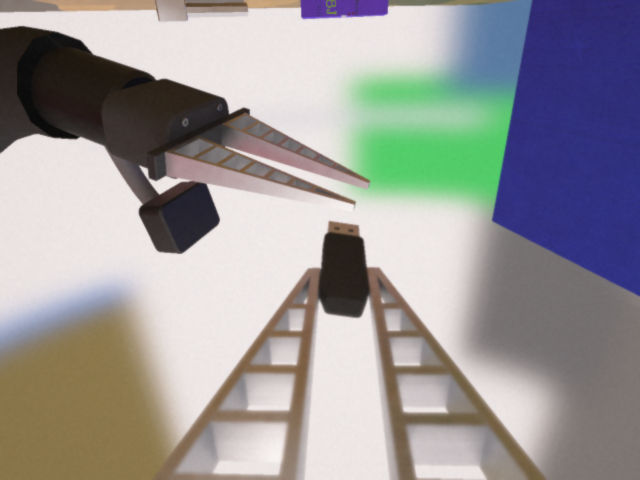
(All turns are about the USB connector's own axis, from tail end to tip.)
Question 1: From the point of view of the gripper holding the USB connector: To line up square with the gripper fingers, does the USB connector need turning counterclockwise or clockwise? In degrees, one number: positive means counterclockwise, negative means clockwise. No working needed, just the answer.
11

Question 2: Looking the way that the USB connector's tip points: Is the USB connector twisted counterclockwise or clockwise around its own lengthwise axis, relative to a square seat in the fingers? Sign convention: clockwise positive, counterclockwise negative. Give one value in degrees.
11

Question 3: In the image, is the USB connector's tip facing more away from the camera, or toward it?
Away

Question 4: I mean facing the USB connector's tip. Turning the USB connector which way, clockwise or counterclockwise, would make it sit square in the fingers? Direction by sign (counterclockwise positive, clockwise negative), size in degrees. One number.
-11
